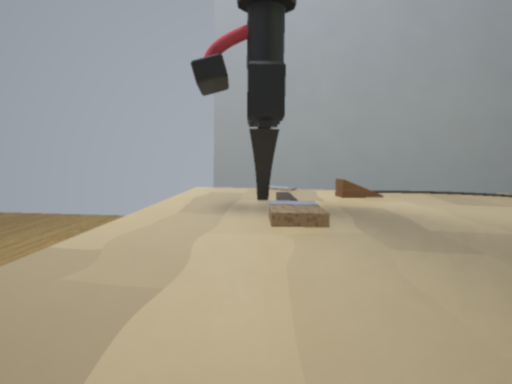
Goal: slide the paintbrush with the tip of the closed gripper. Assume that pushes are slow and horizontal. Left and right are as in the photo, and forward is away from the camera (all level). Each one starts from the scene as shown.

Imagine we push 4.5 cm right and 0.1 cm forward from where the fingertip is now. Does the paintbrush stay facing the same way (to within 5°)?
No.

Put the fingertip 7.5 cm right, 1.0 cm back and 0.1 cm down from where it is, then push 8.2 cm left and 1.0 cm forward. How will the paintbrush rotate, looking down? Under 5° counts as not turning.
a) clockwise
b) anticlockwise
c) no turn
b

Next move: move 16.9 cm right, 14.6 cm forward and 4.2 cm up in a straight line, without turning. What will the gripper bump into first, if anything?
Nothing

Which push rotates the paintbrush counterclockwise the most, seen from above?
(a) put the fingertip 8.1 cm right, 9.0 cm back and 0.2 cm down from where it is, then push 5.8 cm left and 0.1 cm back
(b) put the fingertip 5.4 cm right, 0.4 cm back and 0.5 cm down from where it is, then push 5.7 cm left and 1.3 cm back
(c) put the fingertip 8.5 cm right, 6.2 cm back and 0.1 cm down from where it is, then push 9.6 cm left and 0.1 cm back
(b)

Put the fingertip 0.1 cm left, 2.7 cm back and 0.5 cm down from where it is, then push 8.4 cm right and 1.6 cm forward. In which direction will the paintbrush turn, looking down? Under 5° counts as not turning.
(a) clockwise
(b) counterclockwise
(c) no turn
a
